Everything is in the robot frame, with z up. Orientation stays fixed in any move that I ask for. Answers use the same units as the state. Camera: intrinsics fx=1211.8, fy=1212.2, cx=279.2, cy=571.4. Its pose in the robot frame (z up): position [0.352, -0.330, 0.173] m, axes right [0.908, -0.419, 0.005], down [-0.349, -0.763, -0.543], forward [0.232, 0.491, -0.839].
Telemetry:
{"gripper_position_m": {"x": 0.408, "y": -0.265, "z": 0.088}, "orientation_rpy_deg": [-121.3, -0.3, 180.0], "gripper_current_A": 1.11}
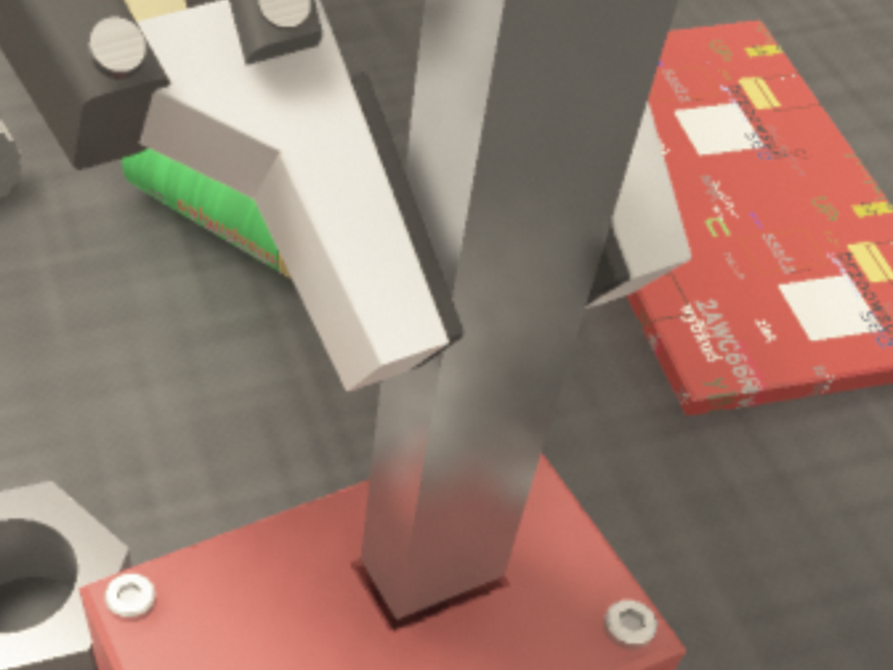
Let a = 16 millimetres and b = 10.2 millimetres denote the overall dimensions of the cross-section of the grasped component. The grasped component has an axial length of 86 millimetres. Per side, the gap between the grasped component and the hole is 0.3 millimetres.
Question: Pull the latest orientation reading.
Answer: [-121.3, -0.3, 180.0]
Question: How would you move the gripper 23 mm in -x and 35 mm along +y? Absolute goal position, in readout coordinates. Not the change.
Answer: {"x": 0.385, "y": -0.230, "z": 0.088}
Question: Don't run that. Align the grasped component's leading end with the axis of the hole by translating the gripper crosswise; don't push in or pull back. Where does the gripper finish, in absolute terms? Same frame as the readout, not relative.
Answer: {"x": 0.408, "y": -0.265, "z": 0.088}
